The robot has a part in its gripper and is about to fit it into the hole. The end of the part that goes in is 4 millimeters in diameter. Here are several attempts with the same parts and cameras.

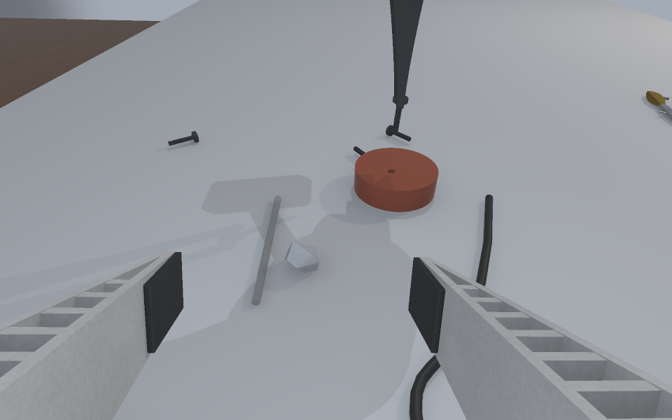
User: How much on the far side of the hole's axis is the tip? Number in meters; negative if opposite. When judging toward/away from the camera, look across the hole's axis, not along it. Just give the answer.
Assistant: 0.0041

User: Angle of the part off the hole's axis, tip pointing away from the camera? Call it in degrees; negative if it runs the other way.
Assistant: 2

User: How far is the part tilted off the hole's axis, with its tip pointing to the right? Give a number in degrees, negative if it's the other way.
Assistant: -3
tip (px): [395, 131]

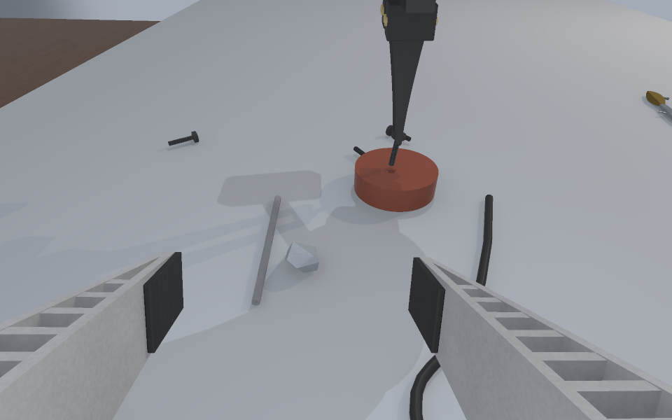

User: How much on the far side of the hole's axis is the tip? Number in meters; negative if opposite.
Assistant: 0.0041

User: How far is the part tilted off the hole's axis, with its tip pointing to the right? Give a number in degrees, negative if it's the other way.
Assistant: -7
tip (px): [391, 164]

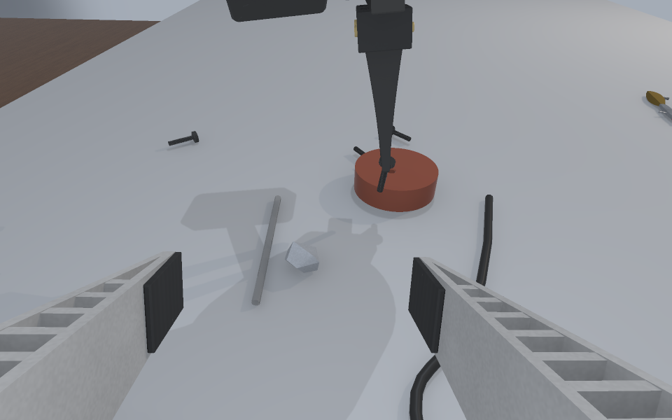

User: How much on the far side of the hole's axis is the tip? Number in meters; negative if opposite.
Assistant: -0.0306

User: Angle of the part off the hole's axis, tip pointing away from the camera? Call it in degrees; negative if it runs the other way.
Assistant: 6

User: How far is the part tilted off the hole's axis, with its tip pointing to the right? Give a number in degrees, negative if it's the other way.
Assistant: -7
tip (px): [379, 190]
